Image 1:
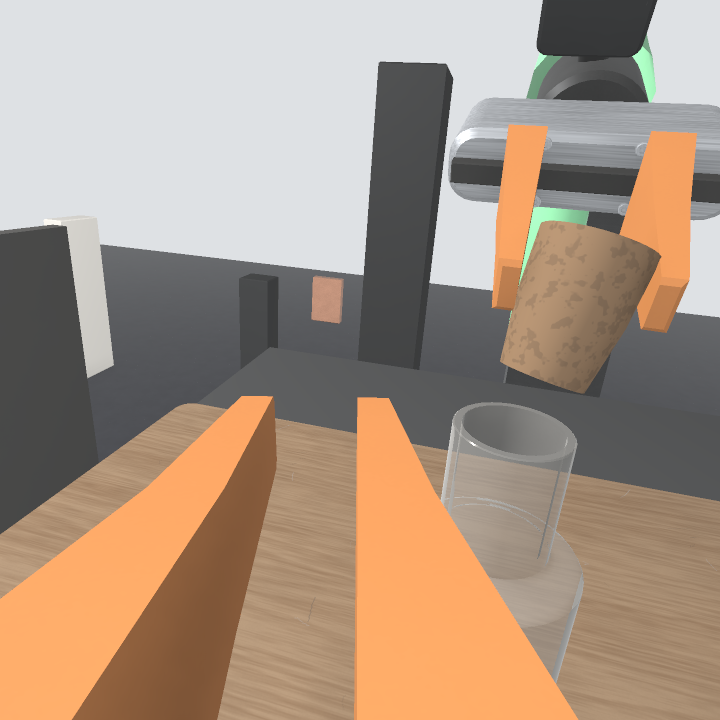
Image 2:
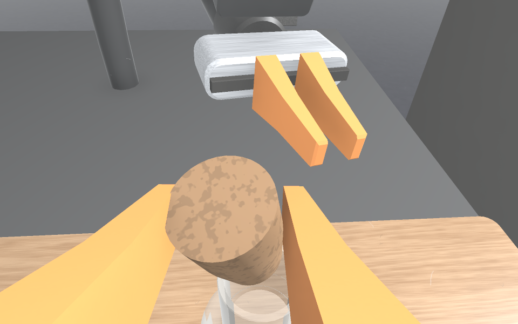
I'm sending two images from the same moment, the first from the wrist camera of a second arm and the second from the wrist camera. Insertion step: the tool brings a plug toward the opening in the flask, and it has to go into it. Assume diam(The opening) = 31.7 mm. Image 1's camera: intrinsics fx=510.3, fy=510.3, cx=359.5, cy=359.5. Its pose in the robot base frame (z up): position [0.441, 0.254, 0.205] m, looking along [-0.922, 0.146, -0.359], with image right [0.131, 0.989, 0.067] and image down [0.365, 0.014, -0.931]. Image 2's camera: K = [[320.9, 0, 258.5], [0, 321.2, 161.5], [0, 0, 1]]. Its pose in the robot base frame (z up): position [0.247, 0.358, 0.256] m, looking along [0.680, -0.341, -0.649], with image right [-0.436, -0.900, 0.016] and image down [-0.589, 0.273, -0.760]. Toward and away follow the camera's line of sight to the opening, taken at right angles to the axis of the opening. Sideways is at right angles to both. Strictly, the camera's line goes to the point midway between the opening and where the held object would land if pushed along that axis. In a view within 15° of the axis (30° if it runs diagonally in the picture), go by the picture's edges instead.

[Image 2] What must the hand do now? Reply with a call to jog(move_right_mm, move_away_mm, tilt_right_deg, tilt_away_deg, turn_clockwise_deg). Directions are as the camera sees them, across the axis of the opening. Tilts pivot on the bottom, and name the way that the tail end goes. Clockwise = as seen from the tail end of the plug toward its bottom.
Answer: jog(4.7, 0.1, 11, 15, 0)
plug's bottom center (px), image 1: (541, 376)
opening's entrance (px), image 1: (513, 428)
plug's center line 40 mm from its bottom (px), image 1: (596, 245)
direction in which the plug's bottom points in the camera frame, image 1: [-0.33, 0.93, 0.16]
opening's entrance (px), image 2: (261, 276)
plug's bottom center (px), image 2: (249, 251)
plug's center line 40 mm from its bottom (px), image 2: (220, 205)
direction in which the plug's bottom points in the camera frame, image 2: [0.19, 0.55, 0.81]
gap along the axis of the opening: 18.3 mm
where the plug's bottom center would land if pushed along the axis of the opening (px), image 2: (249, 276)
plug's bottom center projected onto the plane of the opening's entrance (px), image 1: (529, 431)
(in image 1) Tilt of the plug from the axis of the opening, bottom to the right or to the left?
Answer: left
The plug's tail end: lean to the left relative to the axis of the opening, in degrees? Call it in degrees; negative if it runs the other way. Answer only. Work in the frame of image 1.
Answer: -11
